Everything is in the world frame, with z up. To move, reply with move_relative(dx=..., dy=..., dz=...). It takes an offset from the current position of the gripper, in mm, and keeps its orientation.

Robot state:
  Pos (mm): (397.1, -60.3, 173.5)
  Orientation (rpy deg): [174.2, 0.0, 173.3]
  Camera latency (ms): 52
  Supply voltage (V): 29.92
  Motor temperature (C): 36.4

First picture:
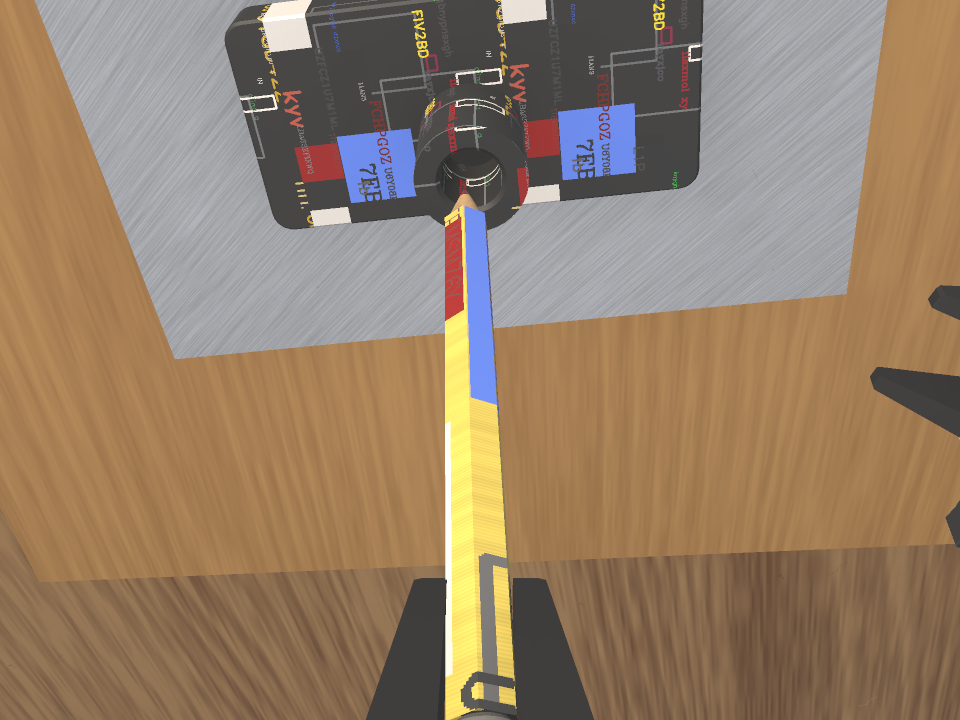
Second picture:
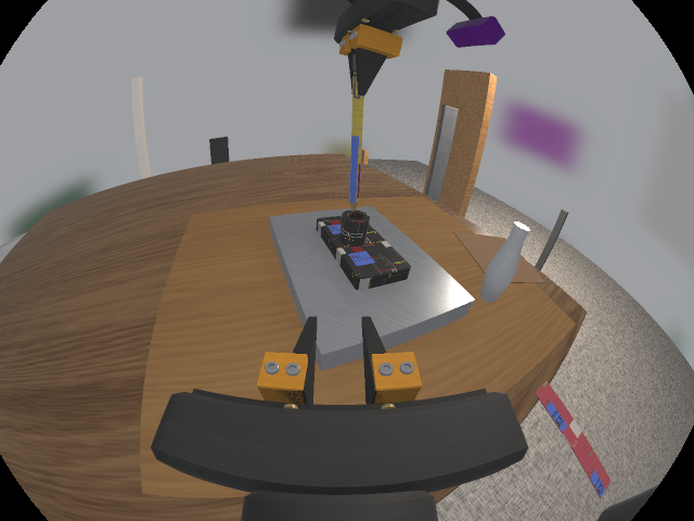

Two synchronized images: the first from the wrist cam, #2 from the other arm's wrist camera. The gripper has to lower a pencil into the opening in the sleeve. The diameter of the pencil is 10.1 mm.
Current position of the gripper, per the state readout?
(397.1, -60.3, 173.5)
